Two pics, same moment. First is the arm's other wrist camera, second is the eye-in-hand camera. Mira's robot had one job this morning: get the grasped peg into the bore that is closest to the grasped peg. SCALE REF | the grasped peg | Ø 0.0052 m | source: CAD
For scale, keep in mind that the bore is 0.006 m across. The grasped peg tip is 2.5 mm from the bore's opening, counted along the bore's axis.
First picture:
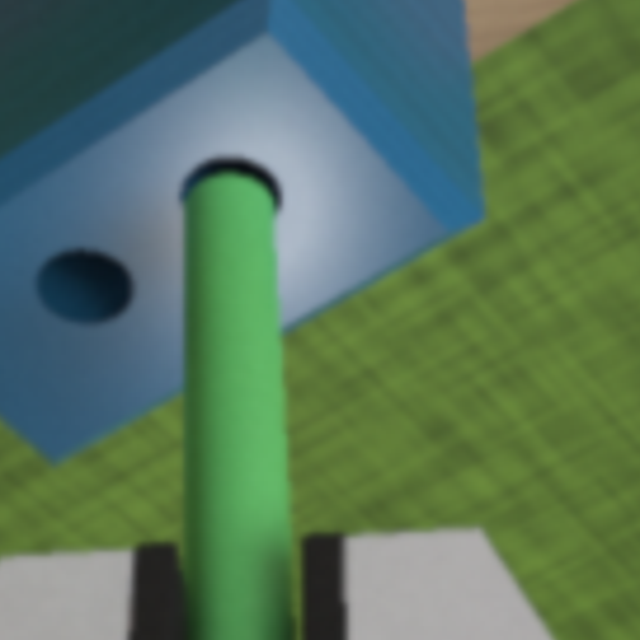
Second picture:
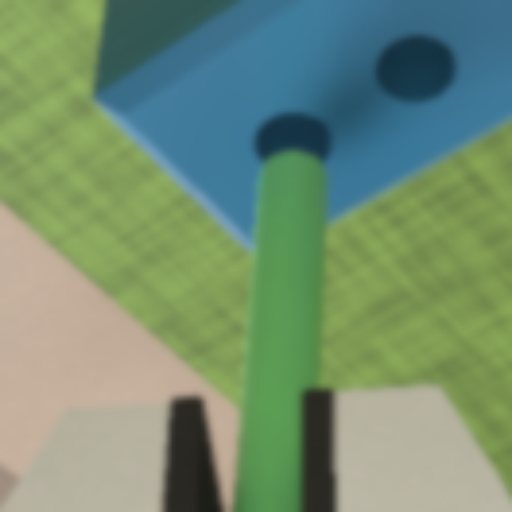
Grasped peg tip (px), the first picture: (228, 208)
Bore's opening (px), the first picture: (231, 197)
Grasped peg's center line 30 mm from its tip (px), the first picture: (239, 593)
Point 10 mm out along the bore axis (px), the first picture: (227, 308)
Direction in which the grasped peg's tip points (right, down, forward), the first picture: [-0.05, -0.72, 0.69]
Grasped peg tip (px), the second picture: (294, 176)
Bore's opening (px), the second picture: (293, 143)
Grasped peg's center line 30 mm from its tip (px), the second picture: (275, 479)
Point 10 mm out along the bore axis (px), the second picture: (293, 230)
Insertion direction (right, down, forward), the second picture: [-0.01, -0.72, 0.69]
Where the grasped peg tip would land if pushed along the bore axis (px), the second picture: (294, 155)
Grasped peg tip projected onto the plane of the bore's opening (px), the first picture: (229, 182)

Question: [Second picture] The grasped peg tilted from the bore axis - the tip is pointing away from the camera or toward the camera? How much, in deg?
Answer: 0°

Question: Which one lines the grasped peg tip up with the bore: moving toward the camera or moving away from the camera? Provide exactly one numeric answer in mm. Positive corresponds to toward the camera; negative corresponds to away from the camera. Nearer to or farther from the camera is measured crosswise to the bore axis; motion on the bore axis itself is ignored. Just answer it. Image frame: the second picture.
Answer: 1.1

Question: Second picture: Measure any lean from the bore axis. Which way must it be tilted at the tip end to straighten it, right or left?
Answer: left

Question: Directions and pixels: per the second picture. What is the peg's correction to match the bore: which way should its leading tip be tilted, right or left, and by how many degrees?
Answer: Left, 2 degrees

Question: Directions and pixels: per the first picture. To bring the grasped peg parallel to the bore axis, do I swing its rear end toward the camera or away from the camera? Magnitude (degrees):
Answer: 0°
